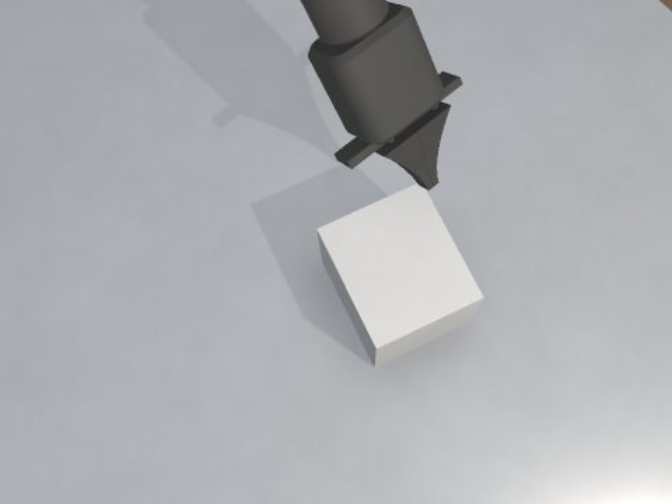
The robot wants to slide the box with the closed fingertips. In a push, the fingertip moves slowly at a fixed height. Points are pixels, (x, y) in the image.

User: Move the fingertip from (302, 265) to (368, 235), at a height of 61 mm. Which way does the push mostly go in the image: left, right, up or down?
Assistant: right

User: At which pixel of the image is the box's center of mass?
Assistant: (396, 278)

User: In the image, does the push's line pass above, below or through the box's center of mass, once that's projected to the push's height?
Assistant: Above it

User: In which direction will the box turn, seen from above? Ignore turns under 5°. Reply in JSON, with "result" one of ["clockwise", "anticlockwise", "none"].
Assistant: {"result": "clockwise"}
